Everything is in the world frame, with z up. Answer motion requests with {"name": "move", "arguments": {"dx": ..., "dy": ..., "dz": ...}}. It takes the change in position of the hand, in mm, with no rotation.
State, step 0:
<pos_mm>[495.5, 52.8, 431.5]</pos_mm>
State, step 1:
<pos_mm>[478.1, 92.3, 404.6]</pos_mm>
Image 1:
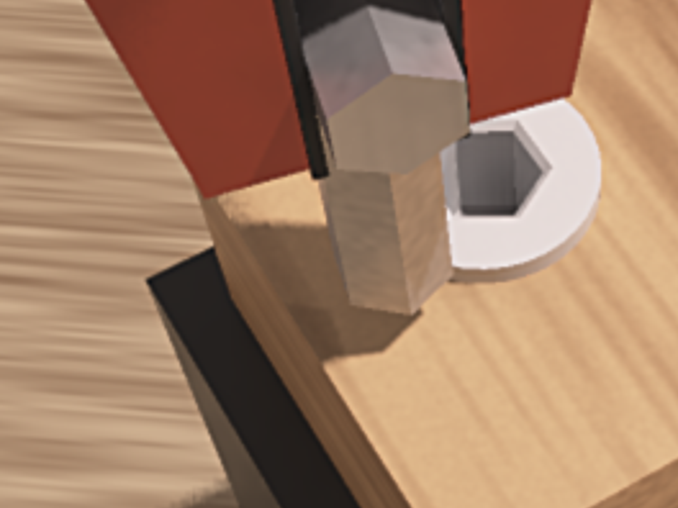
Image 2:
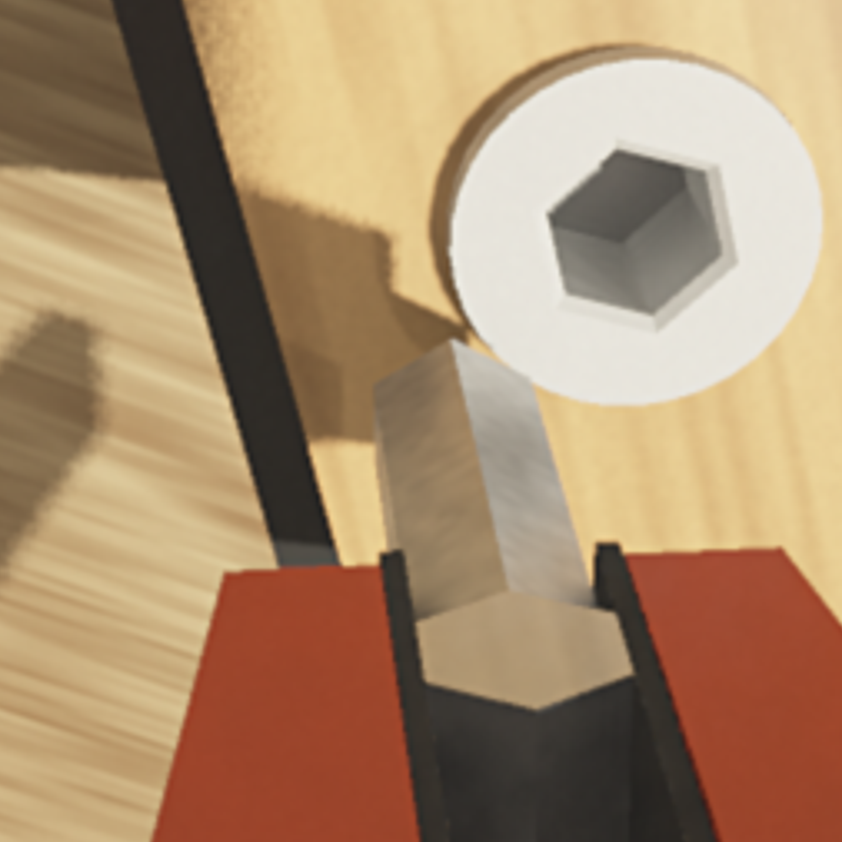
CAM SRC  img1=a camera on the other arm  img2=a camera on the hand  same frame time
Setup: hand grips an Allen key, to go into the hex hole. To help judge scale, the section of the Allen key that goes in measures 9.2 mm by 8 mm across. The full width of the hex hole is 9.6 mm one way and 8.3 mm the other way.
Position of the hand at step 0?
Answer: [495.5, 52.8, 431.5]
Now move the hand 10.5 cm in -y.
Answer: {"name": "move", "arguments": {"dx": 0.0, "dy": -105.0, "dz": 0.0}}
